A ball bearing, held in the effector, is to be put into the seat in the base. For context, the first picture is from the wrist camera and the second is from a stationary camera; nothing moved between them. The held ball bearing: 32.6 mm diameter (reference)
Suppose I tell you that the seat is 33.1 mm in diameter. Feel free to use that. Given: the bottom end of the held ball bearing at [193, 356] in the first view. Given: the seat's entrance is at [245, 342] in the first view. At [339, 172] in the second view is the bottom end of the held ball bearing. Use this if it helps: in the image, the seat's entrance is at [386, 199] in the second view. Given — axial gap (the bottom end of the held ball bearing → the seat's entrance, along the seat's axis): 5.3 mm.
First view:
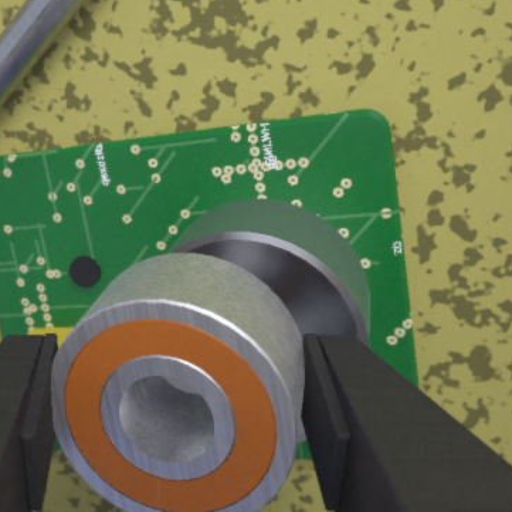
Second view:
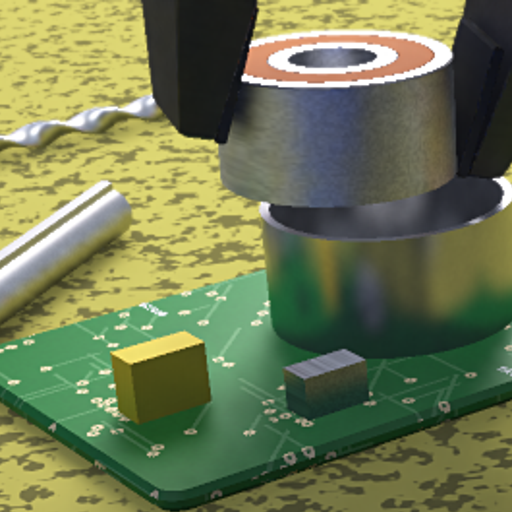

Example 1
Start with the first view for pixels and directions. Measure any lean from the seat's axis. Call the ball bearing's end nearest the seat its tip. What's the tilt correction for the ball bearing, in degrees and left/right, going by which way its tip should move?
2° right

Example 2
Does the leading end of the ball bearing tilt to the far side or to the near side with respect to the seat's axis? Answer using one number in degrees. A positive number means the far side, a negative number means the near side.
1

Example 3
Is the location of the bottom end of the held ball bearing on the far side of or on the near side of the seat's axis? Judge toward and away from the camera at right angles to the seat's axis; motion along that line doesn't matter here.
far side

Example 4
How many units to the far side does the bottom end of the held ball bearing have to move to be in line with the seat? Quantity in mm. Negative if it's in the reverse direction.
-3
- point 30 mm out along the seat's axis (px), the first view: [197, 475]
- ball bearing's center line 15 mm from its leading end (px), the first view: [167, 416]
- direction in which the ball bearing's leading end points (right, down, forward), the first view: [0.27, -0.25, 0.93]
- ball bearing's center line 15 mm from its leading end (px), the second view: [333, 63]
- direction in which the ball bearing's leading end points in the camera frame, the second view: [0.02, 0.90, 0.44]
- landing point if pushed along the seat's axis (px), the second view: [342, 209]
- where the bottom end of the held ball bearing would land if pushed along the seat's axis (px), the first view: [201, 339]

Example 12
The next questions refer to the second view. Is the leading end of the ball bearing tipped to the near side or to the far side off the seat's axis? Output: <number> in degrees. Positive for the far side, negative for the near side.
-1
